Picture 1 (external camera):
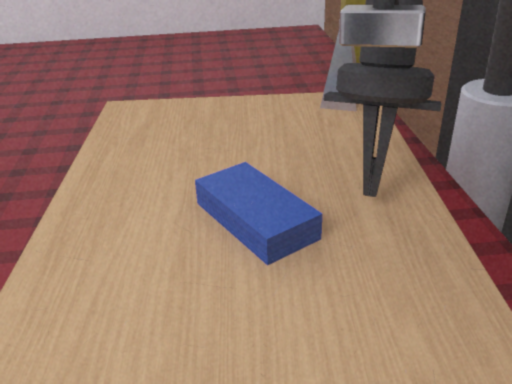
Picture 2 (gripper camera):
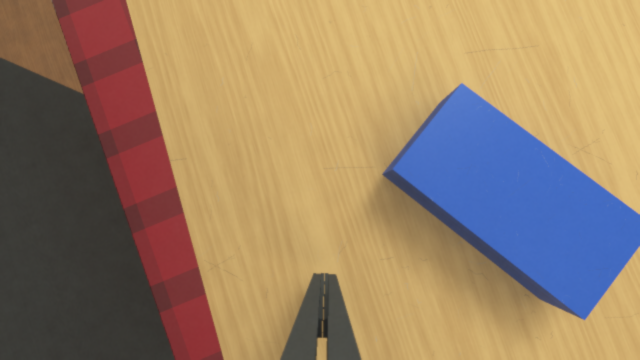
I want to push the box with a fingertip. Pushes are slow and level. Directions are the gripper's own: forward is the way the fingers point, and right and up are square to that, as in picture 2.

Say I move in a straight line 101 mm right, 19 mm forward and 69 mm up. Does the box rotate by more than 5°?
Yes.

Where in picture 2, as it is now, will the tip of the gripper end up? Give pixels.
(517, 154)

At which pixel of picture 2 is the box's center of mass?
(503, 197)

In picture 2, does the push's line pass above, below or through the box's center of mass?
Above it
